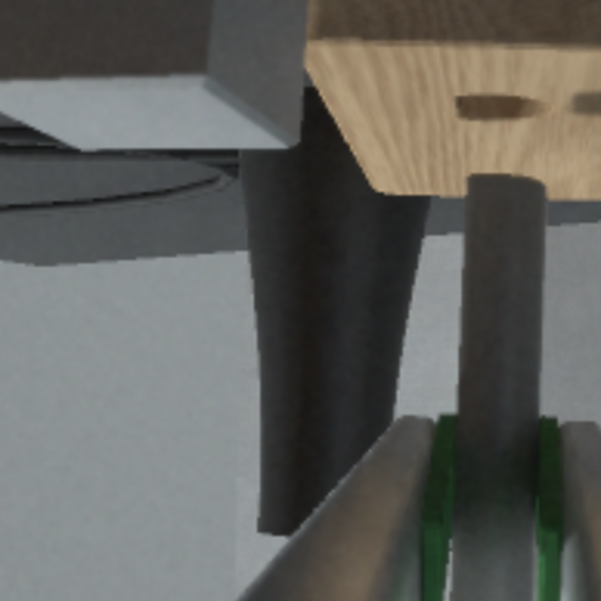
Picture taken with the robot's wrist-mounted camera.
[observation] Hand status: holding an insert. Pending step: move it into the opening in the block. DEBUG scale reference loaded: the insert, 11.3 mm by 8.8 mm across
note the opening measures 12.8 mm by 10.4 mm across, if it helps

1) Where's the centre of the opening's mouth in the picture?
(494, 109)

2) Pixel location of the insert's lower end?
(496, 181)

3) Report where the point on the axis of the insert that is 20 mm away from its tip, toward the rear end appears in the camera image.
(489, 362)

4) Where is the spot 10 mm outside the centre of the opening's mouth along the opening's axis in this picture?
(491, 197)

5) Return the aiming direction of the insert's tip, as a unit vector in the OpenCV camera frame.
[0.04, -0.99, 0.17]

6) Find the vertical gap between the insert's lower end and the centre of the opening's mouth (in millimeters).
8.1

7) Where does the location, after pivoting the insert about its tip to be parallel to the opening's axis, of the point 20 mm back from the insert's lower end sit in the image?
(491, 362)

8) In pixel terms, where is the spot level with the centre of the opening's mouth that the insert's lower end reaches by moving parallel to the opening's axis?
(499, 110)

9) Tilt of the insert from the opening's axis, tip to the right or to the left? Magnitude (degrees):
0°

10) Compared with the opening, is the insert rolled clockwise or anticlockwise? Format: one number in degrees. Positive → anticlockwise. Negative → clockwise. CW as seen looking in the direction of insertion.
0

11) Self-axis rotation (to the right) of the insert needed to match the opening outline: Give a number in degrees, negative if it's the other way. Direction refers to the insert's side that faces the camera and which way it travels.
0

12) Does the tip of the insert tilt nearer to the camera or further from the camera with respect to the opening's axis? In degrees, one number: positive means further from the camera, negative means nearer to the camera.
0
